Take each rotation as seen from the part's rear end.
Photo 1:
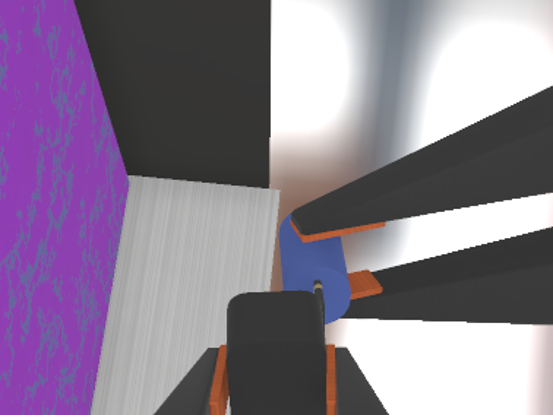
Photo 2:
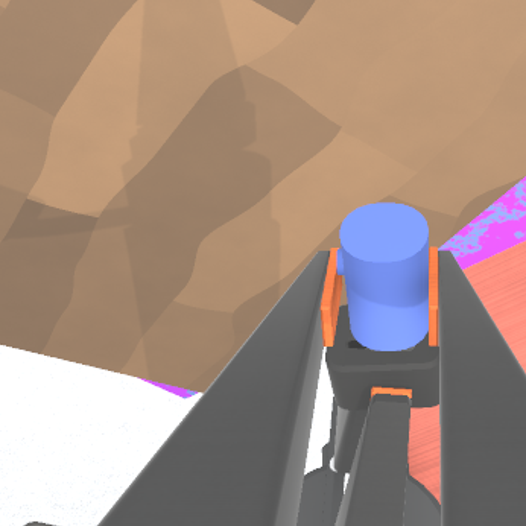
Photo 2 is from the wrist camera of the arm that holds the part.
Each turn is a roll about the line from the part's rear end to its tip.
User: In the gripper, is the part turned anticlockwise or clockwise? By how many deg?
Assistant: 0.0°
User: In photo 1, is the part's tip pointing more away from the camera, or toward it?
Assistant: toward
